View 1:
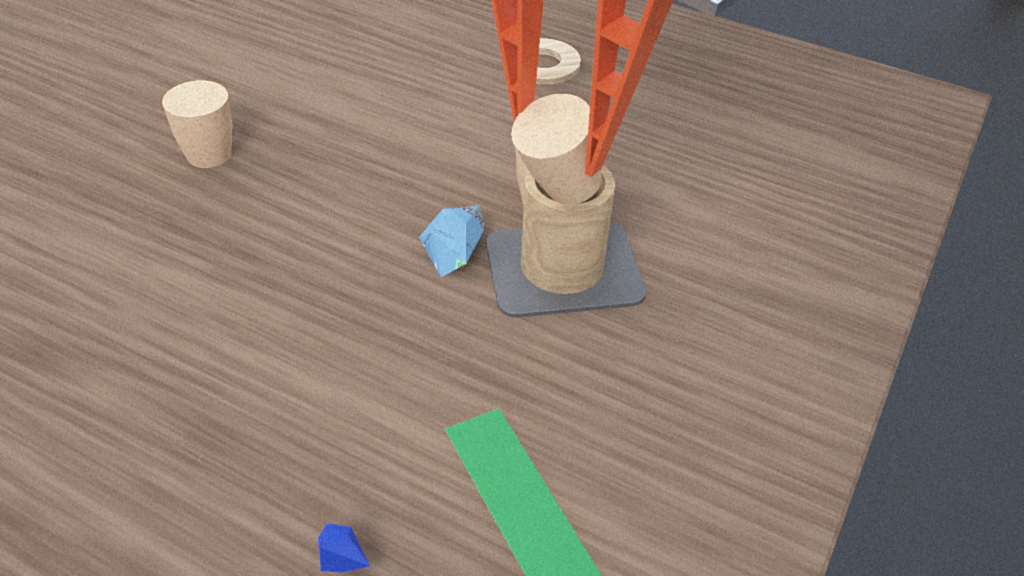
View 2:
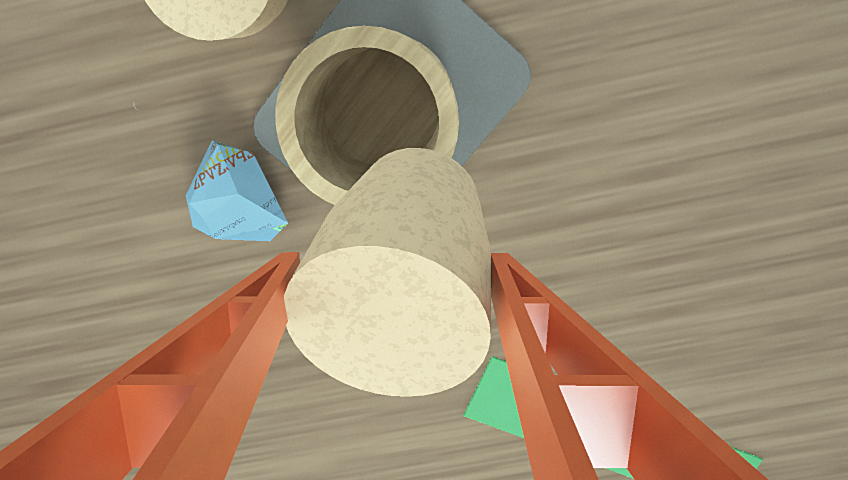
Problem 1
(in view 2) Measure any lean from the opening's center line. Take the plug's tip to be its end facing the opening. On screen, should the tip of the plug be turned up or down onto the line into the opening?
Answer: down
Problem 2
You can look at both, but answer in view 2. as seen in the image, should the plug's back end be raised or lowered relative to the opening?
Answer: it should be raised.
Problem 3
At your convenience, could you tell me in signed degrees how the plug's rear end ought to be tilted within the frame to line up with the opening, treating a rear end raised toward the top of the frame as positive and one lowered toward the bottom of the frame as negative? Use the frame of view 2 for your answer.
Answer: +21°
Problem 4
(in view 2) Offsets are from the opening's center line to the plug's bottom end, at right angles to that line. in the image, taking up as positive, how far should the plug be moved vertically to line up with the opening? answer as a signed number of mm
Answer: +14.7 mm
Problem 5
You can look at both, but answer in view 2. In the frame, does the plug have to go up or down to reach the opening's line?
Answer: It has to go up in the frame.
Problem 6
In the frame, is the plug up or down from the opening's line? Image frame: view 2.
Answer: It's down from the line in the frame.
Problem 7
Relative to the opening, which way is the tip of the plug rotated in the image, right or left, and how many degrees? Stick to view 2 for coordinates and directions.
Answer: Right, 7 degrees
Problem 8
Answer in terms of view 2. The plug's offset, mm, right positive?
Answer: 12.9 mm
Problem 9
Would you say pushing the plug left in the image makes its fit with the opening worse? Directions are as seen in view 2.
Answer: No
